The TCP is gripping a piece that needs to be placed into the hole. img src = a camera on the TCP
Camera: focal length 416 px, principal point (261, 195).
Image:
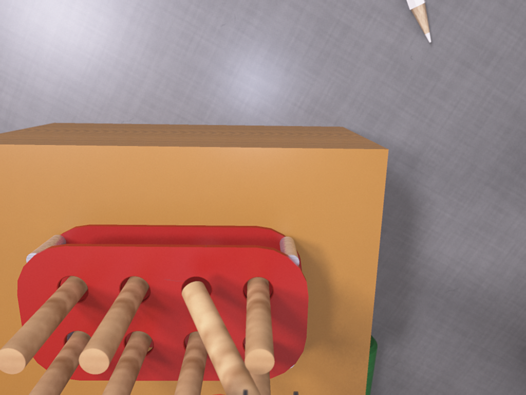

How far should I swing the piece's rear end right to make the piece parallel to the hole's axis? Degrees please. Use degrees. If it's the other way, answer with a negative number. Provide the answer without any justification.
-31
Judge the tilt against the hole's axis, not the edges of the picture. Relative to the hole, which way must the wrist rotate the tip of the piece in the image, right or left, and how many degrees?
Right, 31 degrees
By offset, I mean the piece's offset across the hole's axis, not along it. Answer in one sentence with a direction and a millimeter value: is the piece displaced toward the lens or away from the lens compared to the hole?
It is displaced 4.4 mm toward the lens.
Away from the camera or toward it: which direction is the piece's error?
Toward the camera.
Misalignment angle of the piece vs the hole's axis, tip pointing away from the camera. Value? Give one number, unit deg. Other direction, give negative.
-13
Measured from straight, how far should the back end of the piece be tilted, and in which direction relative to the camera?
13°, toward the camera
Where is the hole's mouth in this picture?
(196, 290)
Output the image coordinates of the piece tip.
(193, 290)
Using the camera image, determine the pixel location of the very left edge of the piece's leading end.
(182, 291)
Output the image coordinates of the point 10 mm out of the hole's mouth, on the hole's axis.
(191, 308)
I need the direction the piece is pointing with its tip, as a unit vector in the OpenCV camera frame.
[-0.45, -0.53, 0.72]
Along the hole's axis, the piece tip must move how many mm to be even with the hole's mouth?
8.3 mm
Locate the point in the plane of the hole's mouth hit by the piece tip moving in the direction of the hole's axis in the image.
(197, 277)
